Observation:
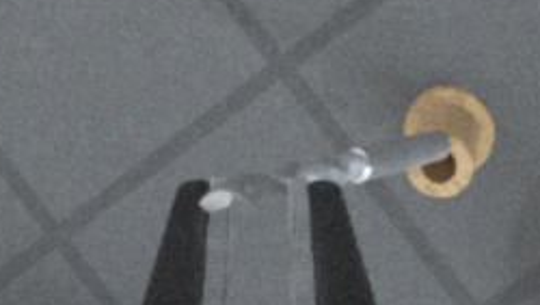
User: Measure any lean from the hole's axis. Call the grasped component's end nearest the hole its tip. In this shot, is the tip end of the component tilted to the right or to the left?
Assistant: It's tilted to the right.
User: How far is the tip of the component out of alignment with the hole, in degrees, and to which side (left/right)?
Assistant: 21 degrees, right
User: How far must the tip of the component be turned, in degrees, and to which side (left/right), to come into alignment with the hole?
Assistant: 21 degrees, left
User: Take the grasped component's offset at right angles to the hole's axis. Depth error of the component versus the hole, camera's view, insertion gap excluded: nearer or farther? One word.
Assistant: nearer
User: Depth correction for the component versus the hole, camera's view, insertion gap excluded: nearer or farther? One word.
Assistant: farther
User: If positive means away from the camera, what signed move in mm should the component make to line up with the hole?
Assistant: +3.2 mm
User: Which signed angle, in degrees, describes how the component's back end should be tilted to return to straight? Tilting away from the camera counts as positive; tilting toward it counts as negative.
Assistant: +4°
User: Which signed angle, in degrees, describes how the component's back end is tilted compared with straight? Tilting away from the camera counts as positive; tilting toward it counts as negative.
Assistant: -4°
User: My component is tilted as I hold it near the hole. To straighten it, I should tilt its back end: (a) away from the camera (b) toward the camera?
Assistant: a
